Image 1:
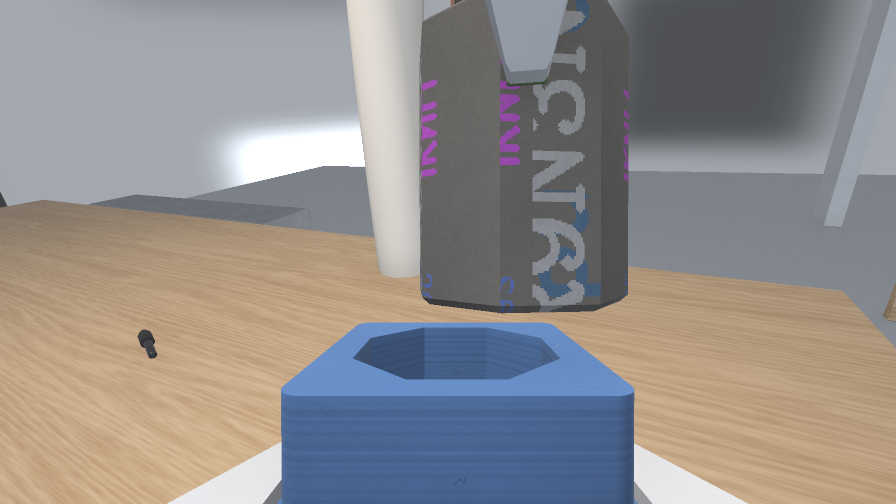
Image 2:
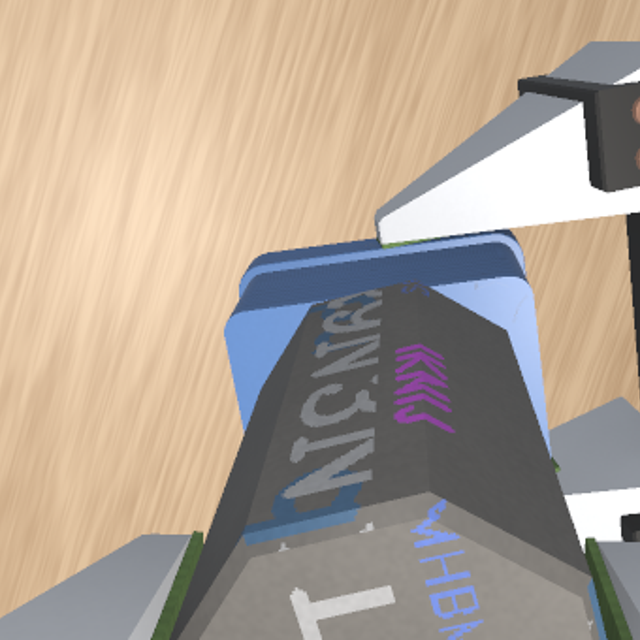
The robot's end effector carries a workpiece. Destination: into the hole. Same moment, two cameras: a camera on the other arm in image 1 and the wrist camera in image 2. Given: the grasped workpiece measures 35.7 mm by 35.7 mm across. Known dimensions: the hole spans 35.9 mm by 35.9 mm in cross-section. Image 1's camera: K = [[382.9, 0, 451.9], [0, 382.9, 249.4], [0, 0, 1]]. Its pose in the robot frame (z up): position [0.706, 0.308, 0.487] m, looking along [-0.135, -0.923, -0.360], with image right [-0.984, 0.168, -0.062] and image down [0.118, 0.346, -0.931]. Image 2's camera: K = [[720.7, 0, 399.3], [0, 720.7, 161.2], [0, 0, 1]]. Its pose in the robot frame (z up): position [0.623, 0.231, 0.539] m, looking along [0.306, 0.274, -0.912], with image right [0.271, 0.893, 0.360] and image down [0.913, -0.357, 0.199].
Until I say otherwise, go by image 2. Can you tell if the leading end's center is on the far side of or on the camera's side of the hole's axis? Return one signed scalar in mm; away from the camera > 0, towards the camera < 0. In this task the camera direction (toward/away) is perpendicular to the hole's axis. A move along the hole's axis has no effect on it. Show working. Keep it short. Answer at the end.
Image 2: leading end at [396, 402], hole at [396, 434]
Image 1: leading end at [516, 297], hole at [456, 347]
Let g be the gap along the axis, d the offset away from image 2's camera, and s the offset to the right in image 2
s ≈ -0.1 mm
In image 2 it looks -4.4 mm out along the axis: 0.53 g + 0.85 d = -4.4
In image 1 it looks 9.1 mm out along the axis: 0.97 g + 0.03 d - 0.25 s = 9.1
Solving: g = 9.7 mm, d = -11.2 mm
Answer: -11.2
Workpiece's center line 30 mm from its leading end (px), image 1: [516, 137]
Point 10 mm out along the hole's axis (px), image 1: [456, 295]
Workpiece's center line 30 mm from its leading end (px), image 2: [395, 555]
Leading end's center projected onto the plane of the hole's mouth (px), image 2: [396, 369]
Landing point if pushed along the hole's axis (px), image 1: [516, 349]
